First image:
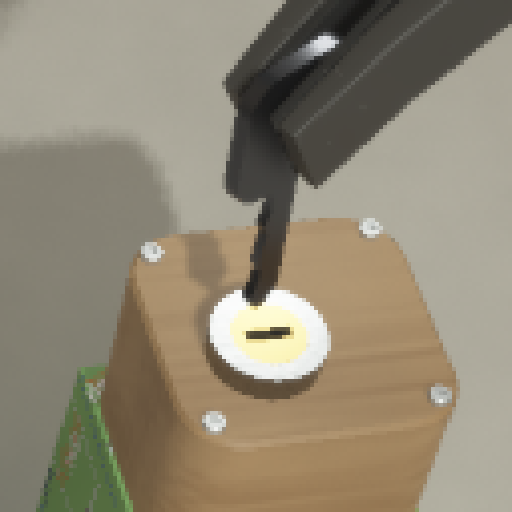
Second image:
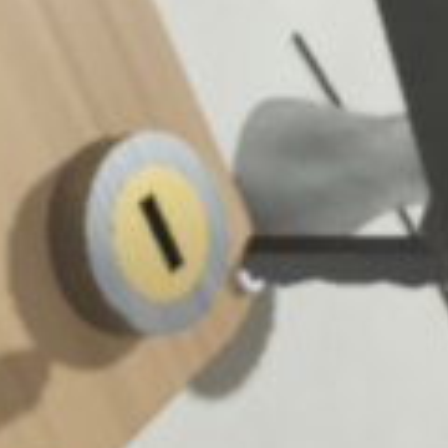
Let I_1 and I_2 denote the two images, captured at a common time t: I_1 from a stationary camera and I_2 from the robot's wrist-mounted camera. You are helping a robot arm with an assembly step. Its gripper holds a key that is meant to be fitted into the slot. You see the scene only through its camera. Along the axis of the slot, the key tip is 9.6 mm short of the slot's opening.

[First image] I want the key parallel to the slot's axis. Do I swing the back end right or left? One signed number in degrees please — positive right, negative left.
4
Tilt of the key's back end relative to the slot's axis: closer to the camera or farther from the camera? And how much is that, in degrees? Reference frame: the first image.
5 degrees farther
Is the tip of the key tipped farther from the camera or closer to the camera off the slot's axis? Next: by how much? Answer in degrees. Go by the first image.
5 degrees closer
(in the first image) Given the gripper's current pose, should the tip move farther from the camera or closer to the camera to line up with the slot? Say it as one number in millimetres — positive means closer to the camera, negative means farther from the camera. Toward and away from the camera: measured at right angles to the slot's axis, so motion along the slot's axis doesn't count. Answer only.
-2.8
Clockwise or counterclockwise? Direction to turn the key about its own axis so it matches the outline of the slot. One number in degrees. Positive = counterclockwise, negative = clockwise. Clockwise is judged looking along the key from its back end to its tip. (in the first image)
-30
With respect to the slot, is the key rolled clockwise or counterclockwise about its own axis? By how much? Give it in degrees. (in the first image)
30 degrees counterclockwise
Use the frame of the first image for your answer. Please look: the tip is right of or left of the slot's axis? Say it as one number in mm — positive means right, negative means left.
-4.0
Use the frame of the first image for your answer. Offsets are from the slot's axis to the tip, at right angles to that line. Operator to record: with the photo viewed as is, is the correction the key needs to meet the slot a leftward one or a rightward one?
Rightward
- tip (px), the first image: (254, 303)
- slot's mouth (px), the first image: (269, 333)
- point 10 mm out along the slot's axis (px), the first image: (279, 297)
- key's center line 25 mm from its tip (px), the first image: (274, 199)
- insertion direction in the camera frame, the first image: [-0.08, 0.61, 0.79]
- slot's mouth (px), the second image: (161, 233)
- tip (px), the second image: (249, 264)
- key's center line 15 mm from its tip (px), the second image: (356, 265)
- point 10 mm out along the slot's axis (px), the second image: (232, 227)
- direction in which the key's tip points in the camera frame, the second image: [-0.80, -0.01, 0.60]
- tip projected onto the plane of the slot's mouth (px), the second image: (181, 269)
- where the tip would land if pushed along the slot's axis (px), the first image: (245, 338)
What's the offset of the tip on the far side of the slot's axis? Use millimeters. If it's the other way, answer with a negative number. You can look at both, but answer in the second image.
2.7
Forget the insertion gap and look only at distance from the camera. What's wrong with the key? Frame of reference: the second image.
Too far from the camera.
